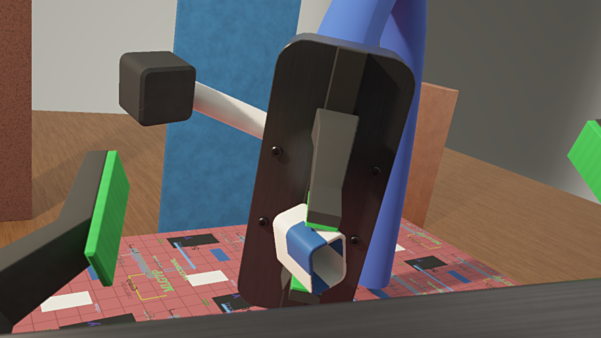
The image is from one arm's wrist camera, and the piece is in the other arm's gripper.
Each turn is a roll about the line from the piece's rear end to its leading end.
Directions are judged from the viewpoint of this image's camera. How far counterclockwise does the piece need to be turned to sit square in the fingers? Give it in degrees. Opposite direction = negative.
-18
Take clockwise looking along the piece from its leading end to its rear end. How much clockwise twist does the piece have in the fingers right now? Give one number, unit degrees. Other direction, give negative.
-18
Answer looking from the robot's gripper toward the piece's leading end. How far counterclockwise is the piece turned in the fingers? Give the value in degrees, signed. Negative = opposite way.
-18
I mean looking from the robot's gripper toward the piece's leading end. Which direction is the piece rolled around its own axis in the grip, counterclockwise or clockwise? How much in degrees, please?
Clockwise, 18°
